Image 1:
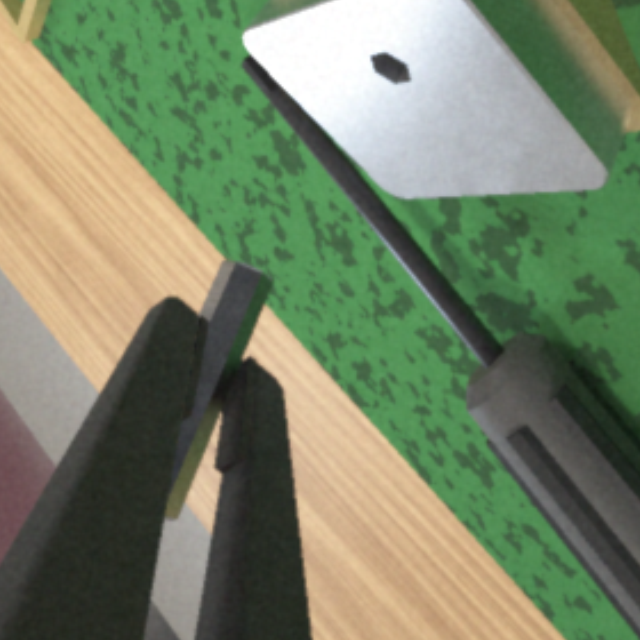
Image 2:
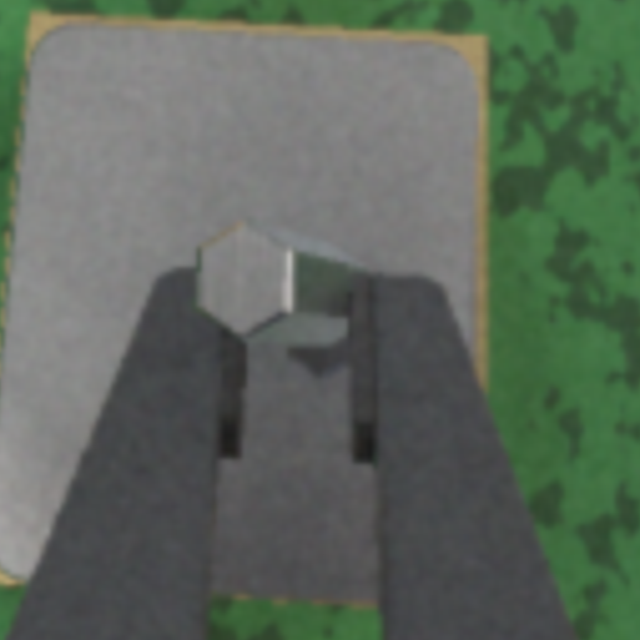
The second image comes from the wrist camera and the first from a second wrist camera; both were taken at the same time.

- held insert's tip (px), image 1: (249, 268)
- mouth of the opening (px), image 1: (390, 68)
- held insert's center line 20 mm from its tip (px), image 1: (181, 428)
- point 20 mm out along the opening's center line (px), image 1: (328, 169)
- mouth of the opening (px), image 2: (323, 337)
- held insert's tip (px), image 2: (329, 293)
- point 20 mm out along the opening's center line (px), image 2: (326, 348)
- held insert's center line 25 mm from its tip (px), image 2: (256, 281)
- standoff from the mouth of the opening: 36 mm
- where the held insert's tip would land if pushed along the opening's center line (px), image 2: (323, 284)
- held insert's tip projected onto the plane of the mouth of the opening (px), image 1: (371, 73)

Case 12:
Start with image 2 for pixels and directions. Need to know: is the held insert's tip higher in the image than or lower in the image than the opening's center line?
higher

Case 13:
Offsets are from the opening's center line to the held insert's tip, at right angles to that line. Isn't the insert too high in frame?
Yes

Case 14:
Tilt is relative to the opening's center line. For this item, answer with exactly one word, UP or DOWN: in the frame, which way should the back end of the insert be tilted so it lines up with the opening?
DOWN

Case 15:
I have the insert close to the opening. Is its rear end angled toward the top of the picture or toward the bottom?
Top

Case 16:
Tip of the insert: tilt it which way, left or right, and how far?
12° to the left

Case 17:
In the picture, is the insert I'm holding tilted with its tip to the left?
No

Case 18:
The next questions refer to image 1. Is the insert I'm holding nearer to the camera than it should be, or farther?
It's farther than it should be.

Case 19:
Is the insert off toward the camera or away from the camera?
away from the camera
